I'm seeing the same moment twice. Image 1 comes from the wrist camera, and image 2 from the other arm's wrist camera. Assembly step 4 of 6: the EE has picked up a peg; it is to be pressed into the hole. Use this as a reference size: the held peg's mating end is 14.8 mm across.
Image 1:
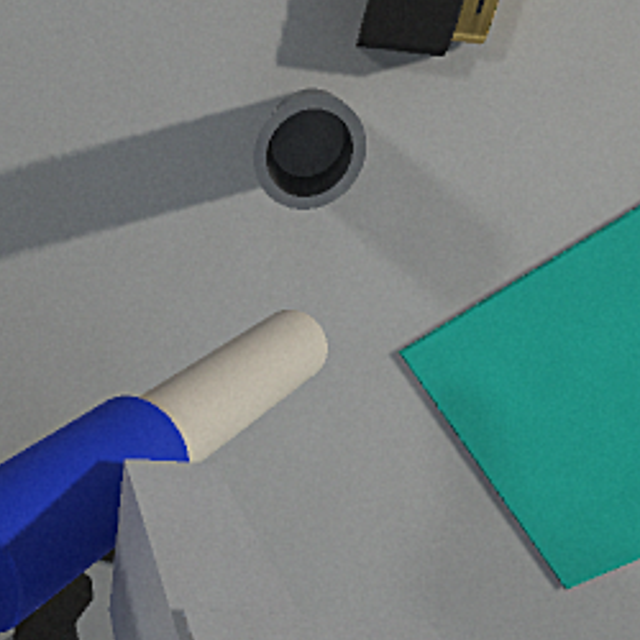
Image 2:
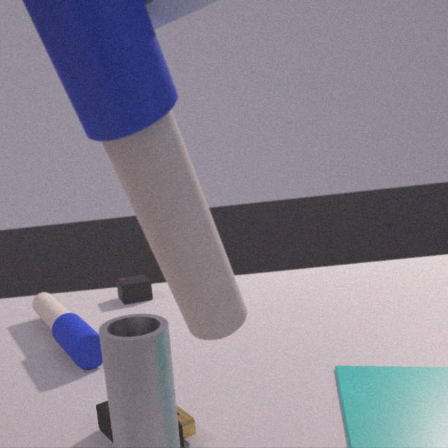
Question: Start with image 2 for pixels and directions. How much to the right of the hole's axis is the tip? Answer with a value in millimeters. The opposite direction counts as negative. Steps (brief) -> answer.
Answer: Tip at (218, 321), hole at (133, 326)
Gap along the axis ≈ 9.8 mm
Pushed straight in, it lands at (221, 358)
Its miss has a component of 83.7 px to the right
Scale that way ≈ 3.69 px/mm
Offset = 83.7 / 3.69 = 22.7 mm
Answer: 22.7

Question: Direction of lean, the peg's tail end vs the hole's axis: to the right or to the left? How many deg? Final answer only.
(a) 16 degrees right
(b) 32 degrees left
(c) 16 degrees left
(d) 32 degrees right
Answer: c

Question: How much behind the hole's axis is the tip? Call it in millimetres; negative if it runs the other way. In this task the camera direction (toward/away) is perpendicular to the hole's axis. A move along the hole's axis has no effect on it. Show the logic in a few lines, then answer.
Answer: Tip at (218, 321), hole at (133, 326)
Gap along the axis ≈ 9.8 mm
Pushed straight in, it lands at (221, 358)
Its miss has a component of 38.7 px toward the viewer
Scale that way ≈ 1.45 px/mm
Offset = 38.7 / 1.45 = 26.7 mm
Answer: -26.7

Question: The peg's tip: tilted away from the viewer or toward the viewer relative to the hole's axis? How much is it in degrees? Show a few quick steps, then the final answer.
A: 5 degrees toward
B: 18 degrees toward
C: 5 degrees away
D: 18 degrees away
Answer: If it were straight, the peg would be seen about 68° from end-on
It's seen about 50° from end-on
Its tail end leans 68 - 50 = 18° toward the viewer, so its tip points away from the viewer
Answer: D
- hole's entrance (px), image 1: (308, 153)
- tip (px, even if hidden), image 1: (294, 343)
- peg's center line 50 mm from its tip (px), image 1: (158, 437)
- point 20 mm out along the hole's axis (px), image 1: (309, 163)
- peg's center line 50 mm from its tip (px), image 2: (143, 142)
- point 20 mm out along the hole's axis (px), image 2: (126, 261)
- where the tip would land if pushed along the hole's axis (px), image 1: (294, 330)
